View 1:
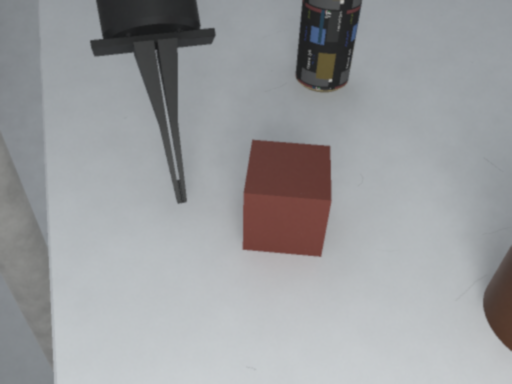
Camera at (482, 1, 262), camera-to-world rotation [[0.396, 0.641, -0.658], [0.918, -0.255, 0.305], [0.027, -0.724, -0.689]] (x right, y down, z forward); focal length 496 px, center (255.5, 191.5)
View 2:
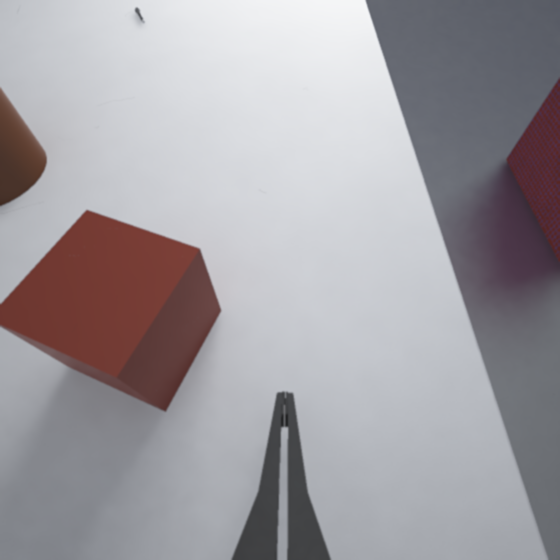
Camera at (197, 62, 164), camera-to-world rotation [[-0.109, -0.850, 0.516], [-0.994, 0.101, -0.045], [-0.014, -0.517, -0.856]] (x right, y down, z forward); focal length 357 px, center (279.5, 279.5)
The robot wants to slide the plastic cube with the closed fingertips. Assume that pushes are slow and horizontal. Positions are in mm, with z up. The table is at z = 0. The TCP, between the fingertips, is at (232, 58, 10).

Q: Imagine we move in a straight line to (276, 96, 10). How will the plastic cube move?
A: It slides, and turns counterclockwise by about 15° (seen from above).
